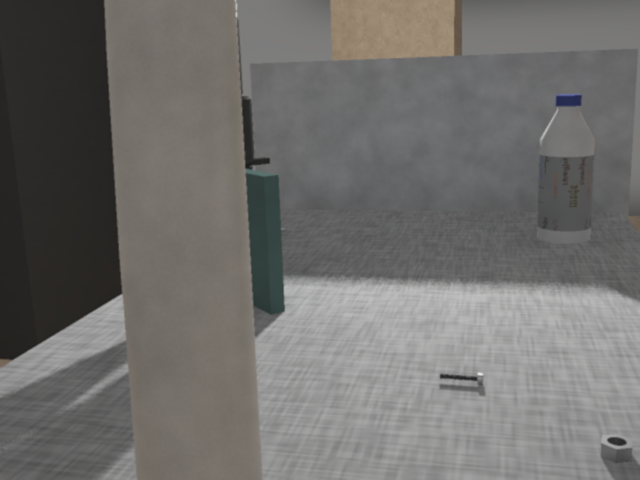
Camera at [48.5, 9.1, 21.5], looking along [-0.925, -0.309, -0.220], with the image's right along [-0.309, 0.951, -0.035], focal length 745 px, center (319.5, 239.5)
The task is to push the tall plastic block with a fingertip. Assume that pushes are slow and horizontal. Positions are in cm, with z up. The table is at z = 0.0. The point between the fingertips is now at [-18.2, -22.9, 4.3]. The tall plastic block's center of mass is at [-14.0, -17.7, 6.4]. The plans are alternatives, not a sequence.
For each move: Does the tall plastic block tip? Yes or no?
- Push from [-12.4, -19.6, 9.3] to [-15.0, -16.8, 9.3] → Yes
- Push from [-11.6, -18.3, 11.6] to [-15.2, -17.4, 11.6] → Yes
